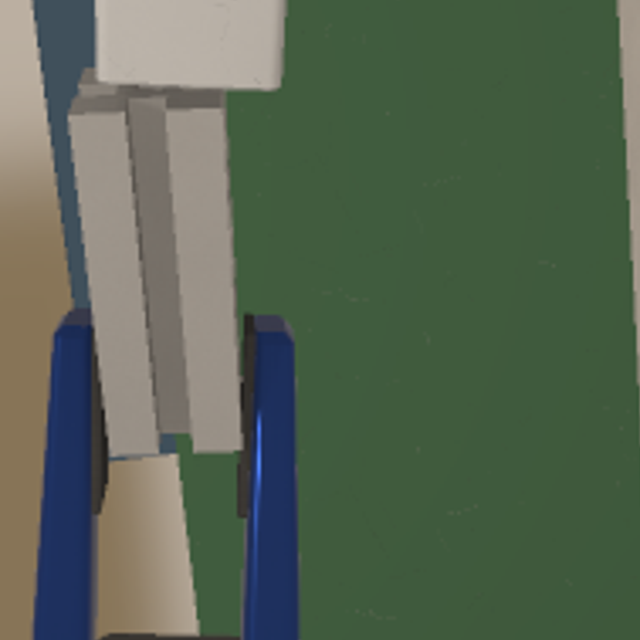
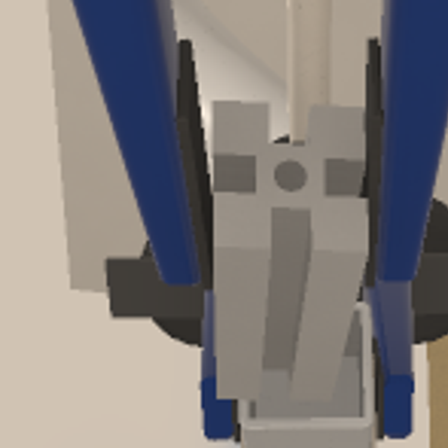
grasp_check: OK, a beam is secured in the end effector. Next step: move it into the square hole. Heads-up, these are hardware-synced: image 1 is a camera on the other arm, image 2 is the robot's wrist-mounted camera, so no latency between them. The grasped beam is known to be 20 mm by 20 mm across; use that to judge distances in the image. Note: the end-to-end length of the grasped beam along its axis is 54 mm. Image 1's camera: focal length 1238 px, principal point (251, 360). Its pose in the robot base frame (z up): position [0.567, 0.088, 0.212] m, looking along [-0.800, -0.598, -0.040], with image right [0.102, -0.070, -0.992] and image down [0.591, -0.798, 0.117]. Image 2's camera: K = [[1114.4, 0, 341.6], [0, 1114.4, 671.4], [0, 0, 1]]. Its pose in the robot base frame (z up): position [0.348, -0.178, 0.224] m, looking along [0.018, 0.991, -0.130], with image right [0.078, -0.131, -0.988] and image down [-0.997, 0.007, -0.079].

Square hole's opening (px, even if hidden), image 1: (191, 63)
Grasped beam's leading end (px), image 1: (149, 87)
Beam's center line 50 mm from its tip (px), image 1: (176, 398)
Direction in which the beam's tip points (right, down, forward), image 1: [-0.04, -0.86, -0.50]
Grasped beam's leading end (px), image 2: (273, 345)
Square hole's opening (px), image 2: (305, 363)
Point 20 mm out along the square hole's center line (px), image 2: (303, 311)
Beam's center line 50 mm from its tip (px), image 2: (289, 191)
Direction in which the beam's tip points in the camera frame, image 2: [-0.10, 0.12, 0.99]
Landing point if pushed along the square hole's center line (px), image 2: (274, 353)
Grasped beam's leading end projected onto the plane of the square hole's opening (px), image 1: (149, 65)

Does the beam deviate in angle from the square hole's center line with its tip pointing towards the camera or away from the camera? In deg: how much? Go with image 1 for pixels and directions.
Towards, 1.3 degrees

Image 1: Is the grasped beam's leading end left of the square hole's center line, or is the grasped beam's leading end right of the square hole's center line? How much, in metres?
Left, 0.0057 m

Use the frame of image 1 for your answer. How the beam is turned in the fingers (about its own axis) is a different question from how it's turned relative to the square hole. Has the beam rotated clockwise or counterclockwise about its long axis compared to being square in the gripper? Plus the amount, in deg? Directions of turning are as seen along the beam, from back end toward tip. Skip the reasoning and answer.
Clockwise, 0.1 degrees

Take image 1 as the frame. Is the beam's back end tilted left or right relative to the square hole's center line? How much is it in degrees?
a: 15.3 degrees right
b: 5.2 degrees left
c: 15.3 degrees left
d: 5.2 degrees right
d

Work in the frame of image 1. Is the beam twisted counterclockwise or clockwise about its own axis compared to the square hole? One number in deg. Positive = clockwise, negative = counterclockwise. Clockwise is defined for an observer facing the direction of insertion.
0.0

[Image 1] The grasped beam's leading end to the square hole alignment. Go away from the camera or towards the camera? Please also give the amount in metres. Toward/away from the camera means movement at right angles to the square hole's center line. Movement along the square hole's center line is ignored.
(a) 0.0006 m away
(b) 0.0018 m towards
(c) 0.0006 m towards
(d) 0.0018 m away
d

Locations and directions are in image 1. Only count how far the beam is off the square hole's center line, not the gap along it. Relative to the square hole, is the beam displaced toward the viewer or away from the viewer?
Toward the viewer
